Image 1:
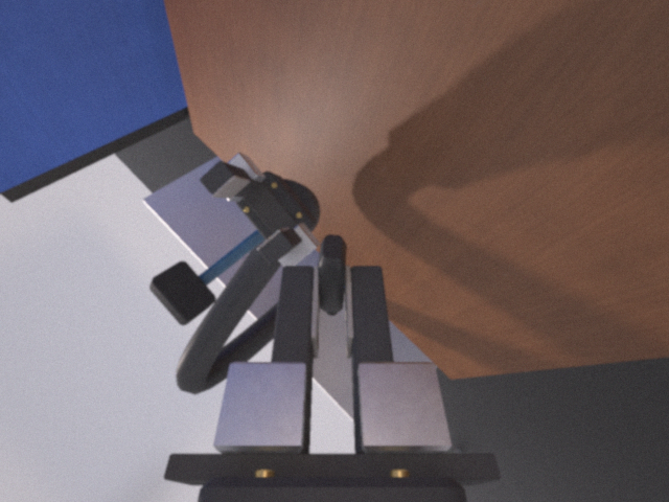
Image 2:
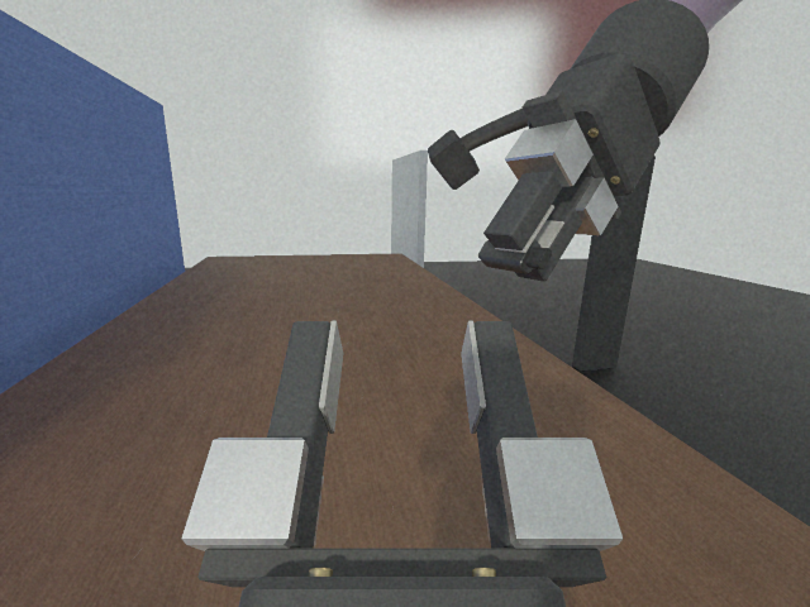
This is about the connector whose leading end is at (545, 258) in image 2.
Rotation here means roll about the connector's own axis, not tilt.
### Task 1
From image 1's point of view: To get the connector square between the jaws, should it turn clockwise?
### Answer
no
